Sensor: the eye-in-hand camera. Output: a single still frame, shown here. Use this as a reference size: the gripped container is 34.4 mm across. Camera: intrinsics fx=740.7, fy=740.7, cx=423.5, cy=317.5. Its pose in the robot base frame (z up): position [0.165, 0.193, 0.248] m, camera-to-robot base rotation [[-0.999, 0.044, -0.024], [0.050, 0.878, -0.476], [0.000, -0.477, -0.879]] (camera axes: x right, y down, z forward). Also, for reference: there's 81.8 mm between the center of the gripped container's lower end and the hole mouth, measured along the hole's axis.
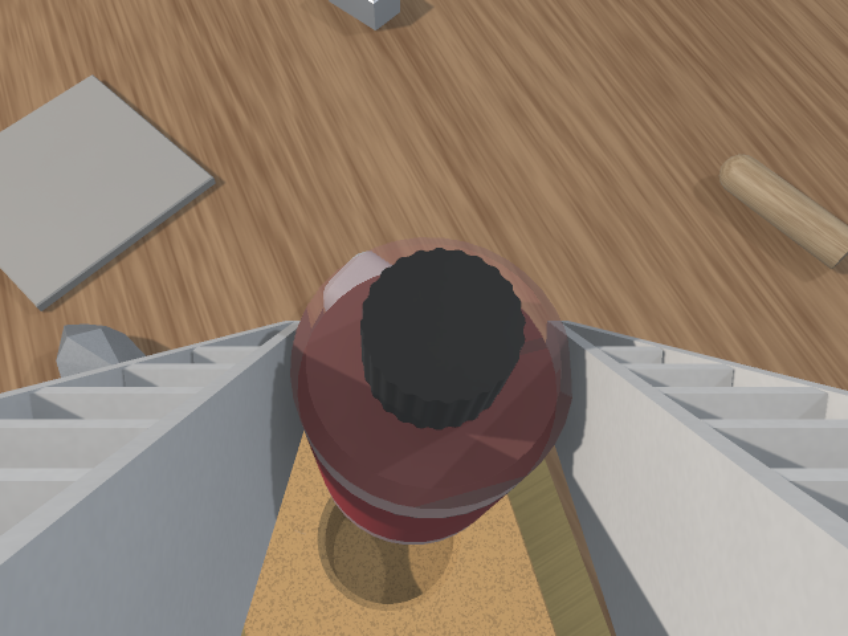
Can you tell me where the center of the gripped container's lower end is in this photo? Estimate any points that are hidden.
(412, 450)

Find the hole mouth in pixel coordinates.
(389, 534)

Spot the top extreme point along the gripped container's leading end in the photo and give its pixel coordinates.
(413, 373)

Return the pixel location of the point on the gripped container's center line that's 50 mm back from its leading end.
(431, 371)

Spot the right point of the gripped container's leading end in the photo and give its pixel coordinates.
(492, 451)

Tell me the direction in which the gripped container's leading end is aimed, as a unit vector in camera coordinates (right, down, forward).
[-0.06, 0.36, 0.93]

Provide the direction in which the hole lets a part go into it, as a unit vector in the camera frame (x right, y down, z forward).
[0.00, 0.48, 0.88]

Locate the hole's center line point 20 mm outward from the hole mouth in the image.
(386, 517)

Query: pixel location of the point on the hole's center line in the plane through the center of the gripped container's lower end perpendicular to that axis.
(371, 438)

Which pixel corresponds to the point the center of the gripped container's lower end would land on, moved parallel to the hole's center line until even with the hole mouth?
(416, 542)

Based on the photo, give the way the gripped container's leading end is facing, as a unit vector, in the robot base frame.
[0.06, -0.13, -0.99]

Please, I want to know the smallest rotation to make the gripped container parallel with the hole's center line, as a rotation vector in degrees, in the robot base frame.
[7, 3, 0]

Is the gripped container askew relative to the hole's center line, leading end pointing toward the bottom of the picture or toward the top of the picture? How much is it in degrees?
up, 7°

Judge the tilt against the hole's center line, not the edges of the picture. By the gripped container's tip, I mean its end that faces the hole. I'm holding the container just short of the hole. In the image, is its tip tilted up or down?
Up

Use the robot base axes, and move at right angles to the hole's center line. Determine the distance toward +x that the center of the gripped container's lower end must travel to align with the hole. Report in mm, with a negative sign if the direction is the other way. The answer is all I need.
7.7

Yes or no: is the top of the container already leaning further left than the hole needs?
no

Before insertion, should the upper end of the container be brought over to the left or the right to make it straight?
left
